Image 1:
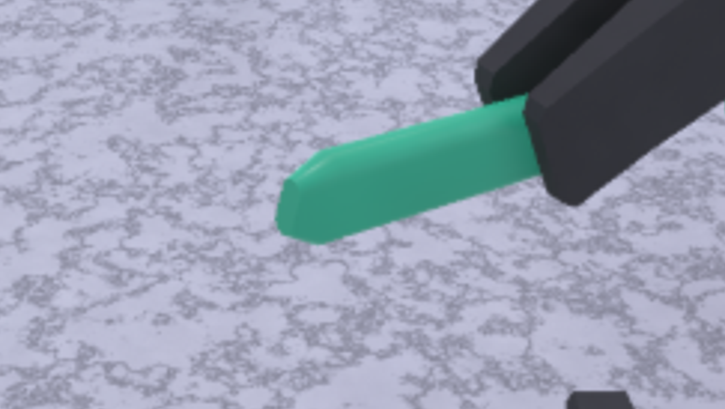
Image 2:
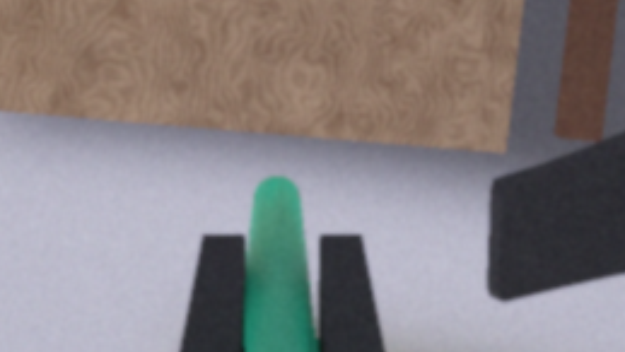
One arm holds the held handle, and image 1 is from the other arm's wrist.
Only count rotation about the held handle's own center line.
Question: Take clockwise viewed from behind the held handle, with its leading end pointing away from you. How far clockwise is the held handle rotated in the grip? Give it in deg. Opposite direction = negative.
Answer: -7
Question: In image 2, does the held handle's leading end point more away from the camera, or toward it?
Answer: away
